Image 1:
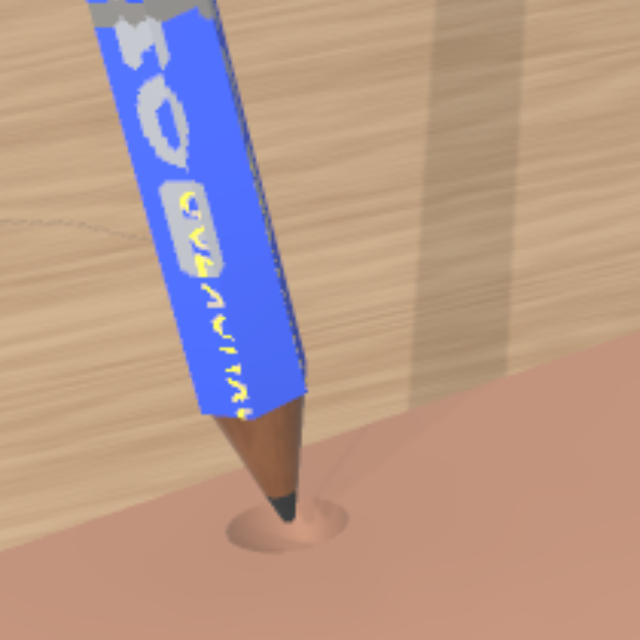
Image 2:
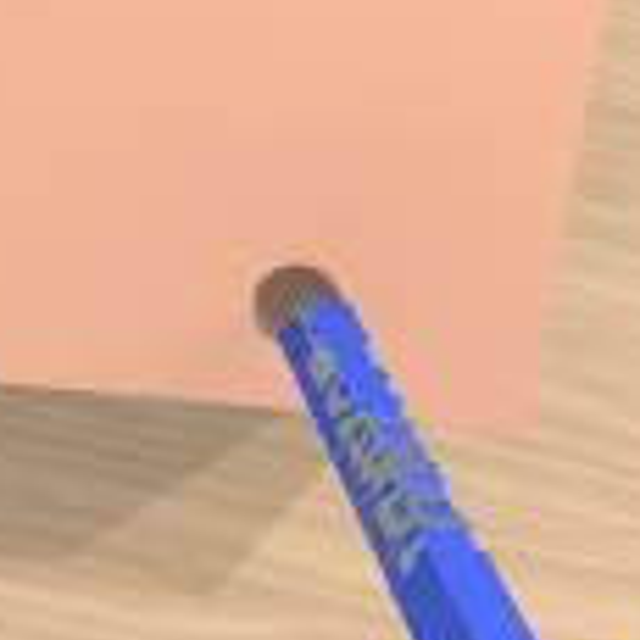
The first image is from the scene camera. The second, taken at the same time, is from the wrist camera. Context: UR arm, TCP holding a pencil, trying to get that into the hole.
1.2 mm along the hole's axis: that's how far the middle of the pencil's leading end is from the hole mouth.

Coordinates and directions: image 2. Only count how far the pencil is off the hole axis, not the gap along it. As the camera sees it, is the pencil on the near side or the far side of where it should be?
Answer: the near side
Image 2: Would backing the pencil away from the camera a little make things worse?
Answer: No
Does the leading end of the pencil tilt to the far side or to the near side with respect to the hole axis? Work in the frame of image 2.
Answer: Far side
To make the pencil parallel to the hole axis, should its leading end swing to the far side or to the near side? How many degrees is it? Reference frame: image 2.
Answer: 3° to the near side
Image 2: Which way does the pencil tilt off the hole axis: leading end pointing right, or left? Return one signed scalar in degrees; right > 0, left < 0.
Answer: -9
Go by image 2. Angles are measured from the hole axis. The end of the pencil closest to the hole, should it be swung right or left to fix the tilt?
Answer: It should be swung right.
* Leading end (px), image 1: (288, 519)
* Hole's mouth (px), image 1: (287, 524)
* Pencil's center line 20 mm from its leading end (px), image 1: (237, 326)
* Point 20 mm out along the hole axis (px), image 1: (258, 316)
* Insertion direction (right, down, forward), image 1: [0.17, 0.89, 0.42]
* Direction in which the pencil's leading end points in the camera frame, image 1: [0.27, 0.81, 0.52]
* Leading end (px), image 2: (302, 299)
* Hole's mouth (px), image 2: (297, 306)
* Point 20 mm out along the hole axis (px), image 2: (298, 373)
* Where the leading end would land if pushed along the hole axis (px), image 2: (302, 295)
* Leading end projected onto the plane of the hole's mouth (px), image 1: (290, 531)
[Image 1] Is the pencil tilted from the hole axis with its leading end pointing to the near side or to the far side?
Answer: Far side
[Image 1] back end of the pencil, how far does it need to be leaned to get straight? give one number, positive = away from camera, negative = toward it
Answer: +7°
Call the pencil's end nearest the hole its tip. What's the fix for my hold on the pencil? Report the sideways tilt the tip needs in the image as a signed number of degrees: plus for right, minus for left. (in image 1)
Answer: -6°
